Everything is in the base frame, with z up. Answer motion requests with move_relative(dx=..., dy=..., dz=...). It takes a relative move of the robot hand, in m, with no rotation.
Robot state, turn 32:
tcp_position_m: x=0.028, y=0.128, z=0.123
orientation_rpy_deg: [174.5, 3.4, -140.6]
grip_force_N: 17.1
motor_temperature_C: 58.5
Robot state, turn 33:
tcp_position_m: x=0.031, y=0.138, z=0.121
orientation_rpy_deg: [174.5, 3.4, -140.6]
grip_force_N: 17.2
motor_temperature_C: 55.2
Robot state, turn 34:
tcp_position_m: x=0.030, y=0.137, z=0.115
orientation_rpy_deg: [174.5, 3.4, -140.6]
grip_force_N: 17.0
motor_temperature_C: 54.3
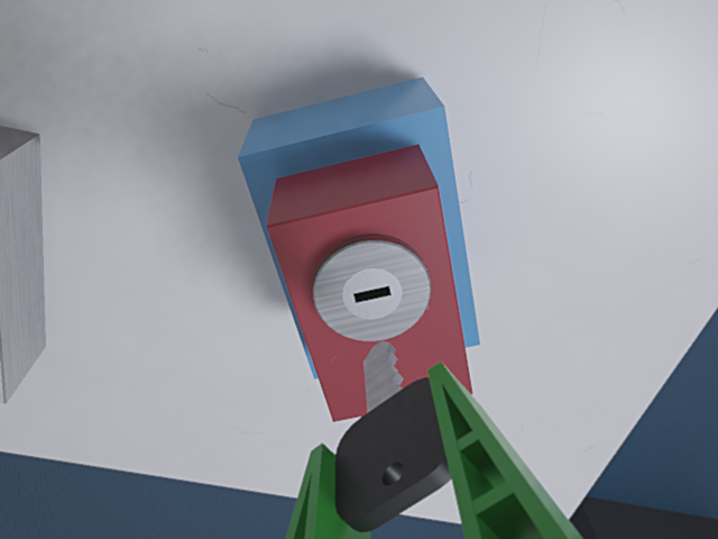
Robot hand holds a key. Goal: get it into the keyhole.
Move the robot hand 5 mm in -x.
move_relative(dx=-0.005, dy=0.000, dz=0.000)

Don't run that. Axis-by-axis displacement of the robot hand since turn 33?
x=-0.001, y=-0.001, z=-0.006

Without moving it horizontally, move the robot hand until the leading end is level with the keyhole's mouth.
move_relative(dx=0.000, dy=0.000, dz=-0.017)
